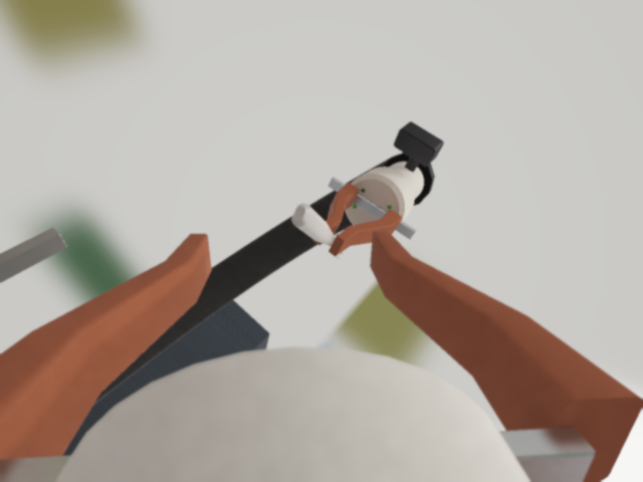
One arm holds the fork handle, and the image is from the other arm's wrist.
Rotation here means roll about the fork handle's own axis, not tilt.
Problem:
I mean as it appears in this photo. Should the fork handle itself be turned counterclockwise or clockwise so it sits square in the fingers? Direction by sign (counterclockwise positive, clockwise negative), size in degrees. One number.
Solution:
-13
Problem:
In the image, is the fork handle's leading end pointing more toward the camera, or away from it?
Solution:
toward
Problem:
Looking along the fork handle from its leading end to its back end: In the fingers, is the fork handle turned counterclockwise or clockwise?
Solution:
counterclockwise
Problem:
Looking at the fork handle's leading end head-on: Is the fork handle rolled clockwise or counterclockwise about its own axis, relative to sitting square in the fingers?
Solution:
counterclockwise
